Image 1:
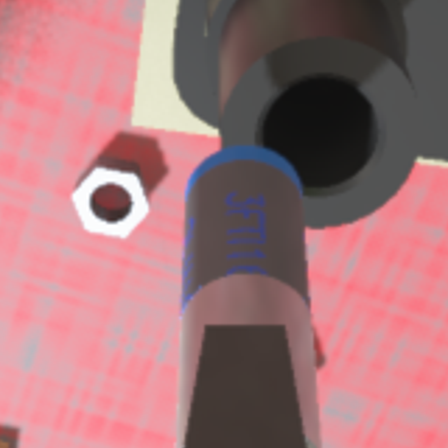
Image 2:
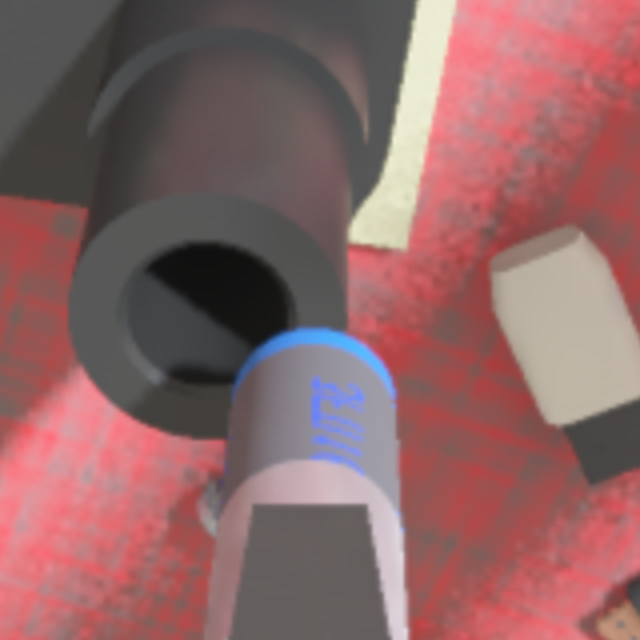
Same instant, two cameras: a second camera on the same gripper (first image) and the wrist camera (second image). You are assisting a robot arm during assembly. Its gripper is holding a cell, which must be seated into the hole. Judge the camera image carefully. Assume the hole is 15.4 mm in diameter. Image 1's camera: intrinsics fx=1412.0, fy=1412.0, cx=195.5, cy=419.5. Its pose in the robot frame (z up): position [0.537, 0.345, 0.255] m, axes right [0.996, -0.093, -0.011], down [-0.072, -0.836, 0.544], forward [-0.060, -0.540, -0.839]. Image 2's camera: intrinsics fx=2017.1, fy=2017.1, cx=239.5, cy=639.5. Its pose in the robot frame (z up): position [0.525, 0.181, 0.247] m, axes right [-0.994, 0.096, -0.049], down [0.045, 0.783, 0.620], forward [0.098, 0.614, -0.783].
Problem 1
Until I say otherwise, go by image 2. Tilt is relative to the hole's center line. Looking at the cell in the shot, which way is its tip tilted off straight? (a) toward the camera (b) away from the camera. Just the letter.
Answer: b
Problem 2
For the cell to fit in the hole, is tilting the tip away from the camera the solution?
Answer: No
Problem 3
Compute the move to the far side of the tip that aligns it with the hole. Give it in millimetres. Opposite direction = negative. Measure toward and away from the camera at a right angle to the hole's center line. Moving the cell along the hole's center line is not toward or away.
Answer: +2
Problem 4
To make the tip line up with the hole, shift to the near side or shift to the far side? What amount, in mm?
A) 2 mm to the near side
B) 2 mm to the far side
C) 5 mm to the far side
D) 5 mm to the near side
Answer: B
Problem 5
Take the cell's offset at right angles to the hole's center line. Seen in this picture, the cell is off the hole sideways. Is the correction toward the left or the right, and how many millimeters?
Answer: Toward the left, 10 mm
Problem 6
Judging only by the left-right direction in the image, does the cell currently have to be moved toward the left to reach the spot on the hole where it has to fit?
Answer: Yes
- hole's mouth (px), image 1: (320, 136)
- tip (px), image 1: (243, 195)
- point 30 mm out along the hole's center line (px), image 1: (337, 235)
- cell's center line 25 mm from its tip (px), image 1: (245, 318)
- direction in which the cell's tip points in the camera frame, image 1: [0.01, -0.66, 0.75]
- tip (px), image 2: (313, 404)
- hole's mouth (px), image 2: (206, 321)
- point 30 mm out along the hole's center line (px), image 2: (184, 500)
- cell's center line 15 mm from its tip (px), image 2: (311, 478)
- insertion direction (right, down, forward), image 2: [0.05, -0.62, 0.78]
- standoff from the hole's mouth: 16 mm
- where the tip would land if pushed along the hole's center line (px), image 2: (317, 313)
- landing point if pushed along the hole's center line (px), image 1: (241, 144)
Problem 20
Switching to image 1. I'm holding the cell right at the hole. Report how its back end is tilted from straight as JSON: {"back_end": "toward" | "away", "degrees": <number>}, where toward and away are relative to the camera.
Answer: {"back_end": "away", "degrees": 8.0}
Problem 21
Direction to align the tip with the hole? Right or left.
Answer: right
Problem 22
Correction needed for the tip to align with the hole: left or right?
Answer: right
